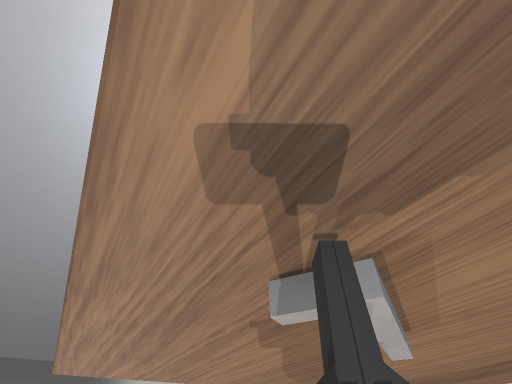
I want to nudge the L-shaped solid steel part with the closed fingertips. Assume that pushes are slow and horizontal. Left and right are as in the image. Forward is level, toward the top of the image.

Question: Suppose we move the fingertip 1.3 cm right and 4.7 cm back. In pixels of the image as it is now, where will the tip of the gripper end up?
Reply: [334, 291]

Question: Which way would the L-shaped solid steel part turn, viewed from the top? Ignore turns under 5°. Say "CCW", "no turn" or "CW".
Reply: no turn
